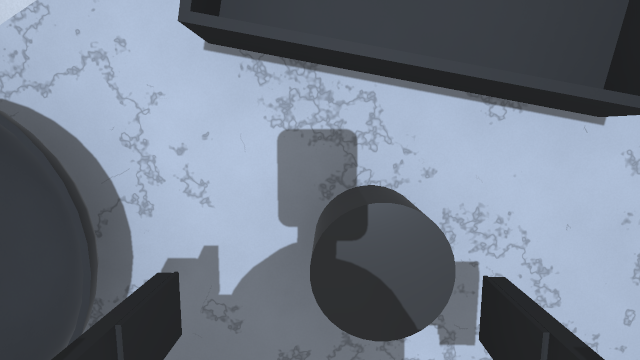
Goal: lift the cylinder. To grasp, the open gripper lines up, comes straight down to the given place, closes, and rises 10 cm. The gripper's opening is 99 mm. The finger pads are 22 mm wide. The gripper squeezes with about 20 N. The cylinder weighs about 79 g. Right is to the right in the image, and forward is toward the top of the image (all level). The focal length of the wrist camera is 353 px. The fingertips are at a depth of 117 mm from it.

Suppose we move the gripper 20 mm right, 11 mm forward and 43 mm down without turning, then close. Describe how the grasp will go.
It's held firmly, and lifts cleanly.

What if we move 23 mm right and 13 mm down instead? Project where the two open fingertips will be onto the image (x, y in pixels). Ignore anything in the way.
[256, 286] and [528, 290]

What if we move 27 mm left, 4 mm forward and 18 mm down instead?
[131, 271] and [389, 274]
